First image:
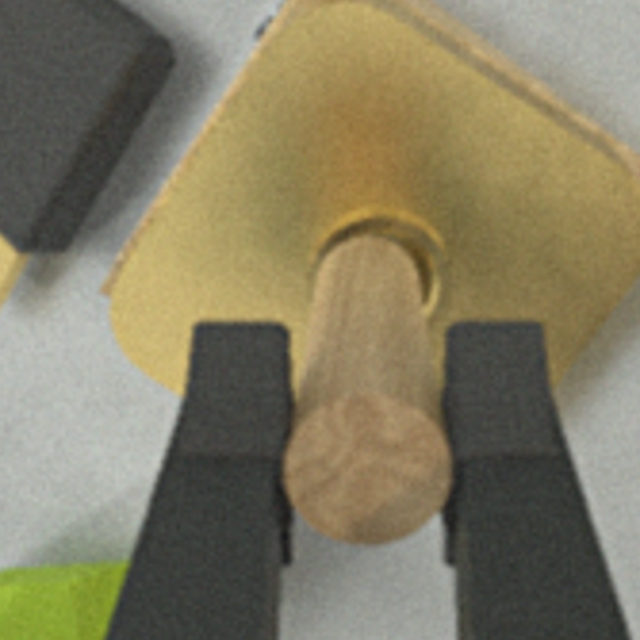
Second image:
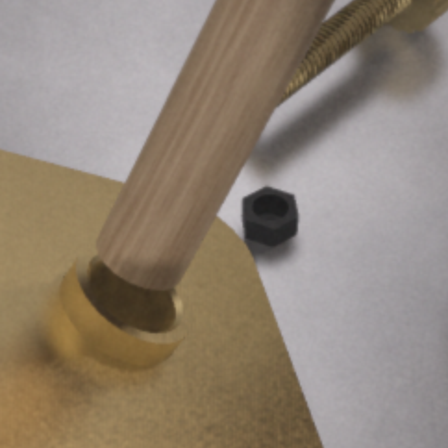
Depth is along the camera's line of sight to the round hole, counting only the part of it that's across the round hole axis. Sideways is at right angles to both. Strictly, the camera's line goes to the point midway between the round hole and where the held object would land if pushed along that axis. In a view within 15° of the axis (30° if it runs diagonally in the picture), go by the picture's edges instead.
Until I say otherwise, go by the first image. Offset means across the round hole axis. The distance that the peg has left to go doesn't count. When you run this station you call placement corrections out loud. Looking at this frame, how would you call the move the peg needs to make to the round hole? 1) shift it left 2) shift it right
2
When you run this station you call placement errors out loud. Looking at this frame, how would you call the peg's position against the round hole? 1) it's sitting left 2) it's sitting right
1
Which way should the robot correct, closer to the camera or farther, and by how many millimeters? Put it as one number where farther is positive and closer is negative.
+1.9 mm
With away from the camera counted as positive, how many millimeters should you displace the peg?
1.9 mm
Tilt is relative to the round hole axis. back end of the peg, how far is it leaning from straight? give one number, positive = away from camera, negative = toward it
-8°
